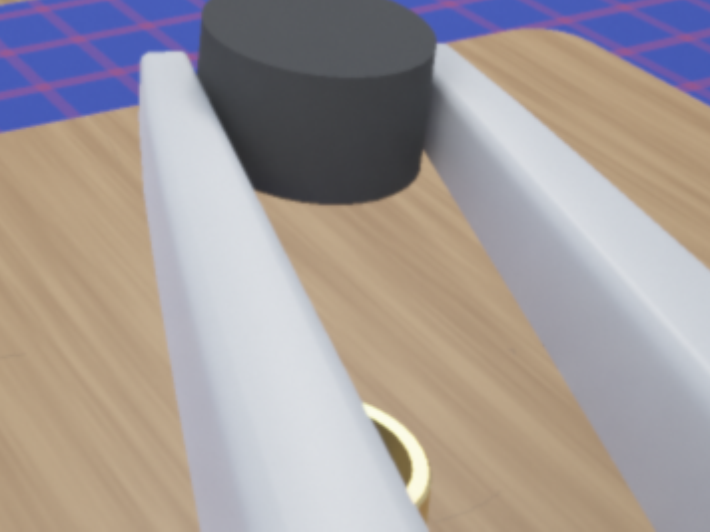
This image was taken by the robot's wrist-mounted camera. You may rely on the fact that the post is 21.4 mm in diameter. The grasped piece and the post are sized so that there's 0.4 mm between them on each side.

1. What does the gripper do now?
Shift the grasped piece 5 mm right and 16 mm closer to the camera. Then guide it straight on.
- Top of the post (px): (329, 454)
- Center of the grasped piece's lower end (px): (304, 147)
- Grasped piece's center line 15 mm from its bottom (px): (317, 27)
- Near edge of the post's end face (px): (326, 519)
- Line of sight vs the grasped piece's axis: 62°
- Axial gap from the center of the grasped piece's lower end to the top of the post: 29 mm
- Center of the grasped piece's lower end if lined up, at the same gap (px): (347, 226)
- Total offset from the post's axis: 17 mm
